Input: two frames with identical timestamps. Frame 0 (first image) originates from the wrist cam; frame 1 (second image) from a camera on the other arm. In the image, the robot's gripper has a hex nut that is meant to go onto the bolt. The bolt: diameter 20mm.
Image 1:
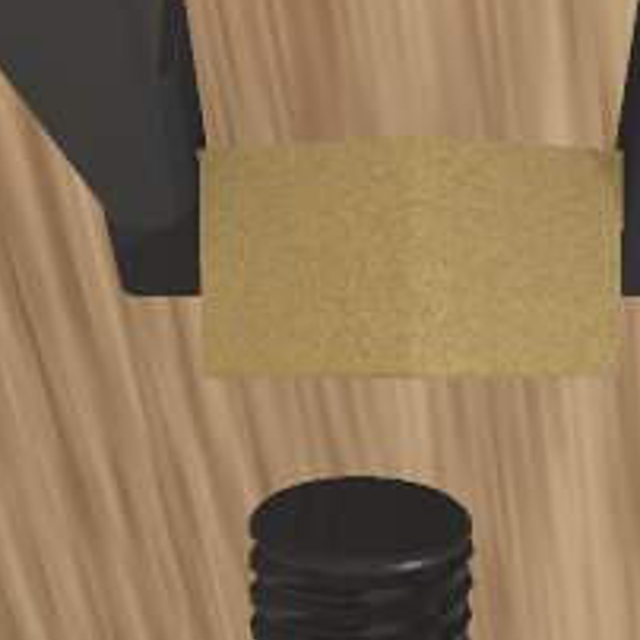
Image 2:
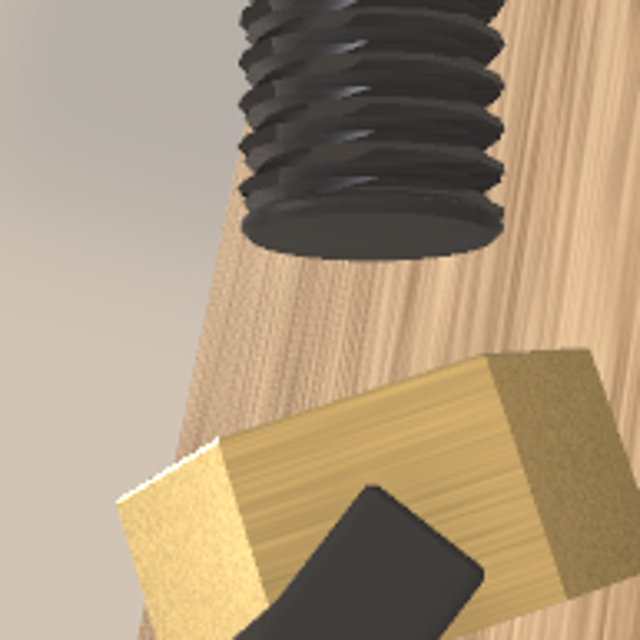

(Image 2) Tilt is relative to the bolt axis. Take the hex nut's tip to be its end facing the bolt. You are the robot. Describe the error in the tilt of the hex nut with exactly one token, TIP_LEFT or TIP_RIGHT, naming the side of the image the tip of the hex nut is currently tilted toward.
TIP_LEFT
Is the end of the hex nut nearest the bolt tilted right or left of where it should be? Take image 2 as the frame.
left
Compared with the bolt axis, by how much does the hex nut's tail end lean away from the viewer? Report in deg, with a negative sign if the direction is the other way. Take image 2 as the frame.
-1
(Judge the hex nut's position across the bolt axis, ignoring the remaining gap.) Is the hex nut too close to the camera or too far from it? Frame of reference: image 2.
Too far
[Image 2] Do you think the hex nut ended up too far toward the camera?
No
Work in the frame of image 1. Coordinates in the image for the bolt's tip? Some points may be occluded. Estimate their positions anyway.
[361, 515]
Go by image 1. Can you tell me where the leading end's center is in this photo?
[410, 376]
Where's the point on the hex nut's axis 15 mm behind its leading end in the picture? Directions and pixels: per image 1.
[410, 189]
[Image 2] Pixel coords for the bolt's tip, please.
[372, 238]
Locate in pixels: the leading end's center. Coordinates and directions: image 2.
[353, 422]
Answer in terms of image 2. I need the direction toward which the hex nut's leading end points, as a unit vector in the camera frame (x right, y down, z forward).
[-0.31, -0.94, 0.16]
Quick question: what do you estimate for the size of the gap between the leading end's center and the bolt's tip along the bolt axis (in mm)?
13.1 mm
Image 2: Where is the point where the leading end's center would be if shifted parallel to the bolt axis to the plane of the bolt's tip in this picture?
[353, 248]
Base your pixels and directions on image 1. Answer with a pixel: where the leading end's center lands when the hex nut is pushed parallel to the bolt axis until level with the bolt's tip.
[407, 522]
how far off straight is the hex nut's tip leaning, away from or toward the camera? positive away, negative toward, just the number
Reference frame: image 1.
-18°
